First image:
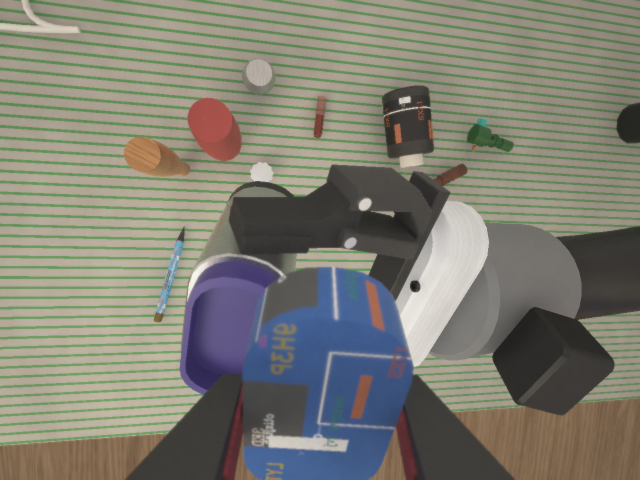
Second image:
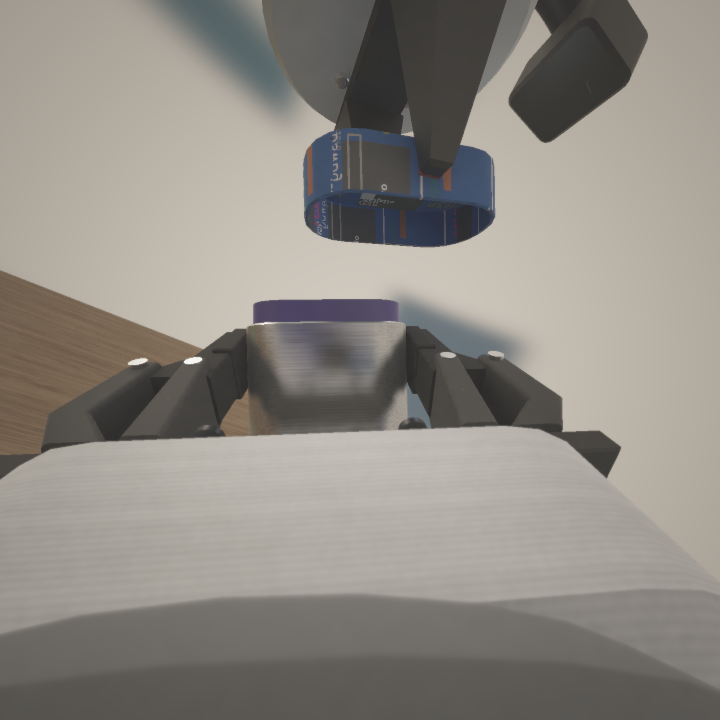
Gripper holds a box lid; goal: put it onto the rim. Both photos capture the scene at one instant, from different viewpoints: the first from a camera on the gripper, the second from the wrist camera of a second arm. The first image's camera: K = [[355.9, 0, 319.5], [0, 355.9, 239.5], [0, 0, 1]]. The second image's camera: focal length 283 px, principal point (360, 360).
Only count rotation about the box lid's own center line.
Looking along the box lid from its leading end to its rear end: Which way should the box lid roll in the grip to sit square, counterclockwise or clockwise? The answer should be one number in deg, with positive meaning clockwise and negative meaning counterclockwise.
6
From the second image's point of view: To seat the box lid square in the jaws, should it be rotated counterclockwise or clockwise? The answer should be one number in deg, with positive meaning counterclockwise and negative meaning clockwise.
-6
